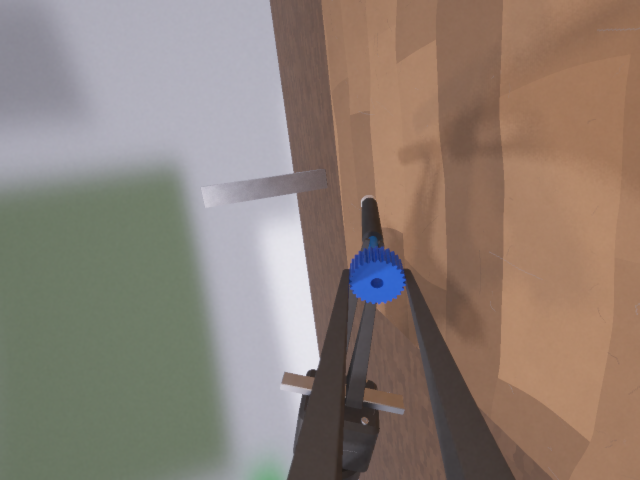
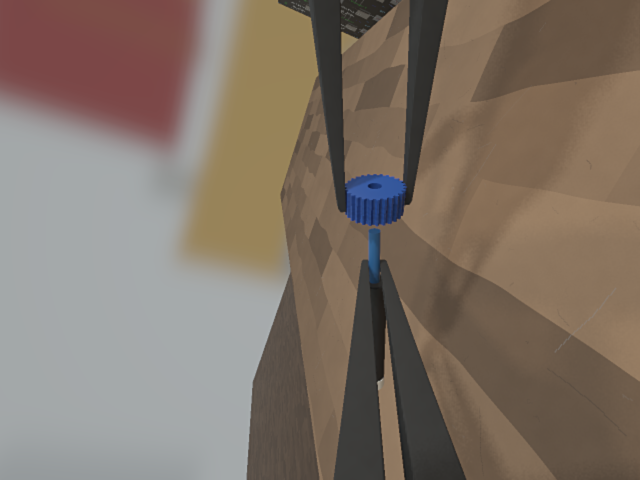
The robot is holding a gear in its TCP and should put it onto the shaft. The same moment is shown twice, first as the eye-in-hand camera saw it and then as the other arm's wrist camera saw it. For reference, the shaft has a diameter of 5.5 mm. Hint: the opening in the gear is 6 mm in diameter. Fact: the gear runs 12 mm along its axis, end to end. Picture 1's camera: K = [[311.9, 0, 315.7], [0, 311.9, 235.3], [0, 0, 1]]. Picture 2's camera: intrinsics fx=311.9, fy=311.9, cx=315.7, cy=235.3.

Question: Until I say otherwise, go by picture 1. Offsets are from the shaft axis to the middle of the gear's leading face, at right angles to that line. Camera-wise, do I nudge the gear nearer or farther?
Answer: farther
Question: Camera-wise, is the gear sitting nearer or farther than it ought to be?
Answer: nearer
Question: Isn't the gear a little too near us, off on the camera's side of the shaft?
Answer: Yes
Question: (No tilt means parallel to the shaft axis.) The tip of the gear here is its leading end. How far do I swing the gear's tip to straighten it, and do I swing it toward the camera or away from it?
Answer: 6°, away from the camera
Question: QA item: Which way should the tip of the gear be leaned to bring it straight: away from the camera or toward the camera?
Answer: The tip should be leaned 6° away from the camera.
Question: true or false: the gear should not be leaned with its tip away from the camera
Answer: false
